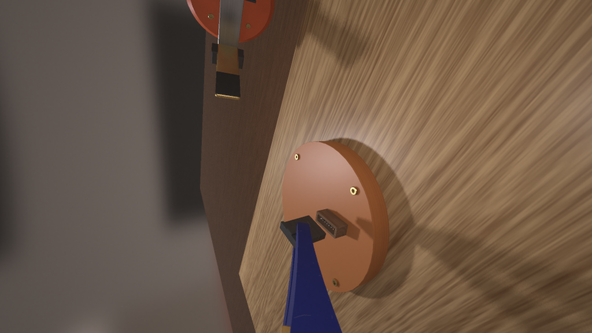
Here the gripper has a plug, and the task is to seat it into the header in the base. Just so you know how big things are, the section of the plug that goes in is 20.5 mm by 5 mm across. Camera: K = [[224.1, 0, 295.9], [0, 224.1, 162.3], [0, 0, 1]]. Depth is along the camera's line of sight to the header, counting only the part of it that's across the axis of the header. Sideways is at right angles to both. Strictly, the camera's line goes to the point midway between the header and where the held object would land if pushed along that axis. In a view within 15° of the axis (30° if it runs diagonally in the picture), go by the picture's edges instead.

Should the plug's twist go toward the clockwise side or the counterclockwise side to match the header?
counterclockwise
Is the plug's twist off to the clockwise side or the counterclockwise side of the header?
clockwise
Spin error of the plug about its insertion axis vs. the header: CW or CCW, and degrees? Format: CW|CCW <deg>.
CW 8.0
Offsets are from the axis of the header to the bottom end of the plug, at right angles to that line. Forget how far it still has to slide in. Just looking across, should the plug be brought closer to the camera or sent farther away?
farther away
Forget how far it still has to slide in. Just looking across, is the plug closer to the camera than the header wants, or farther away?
closer
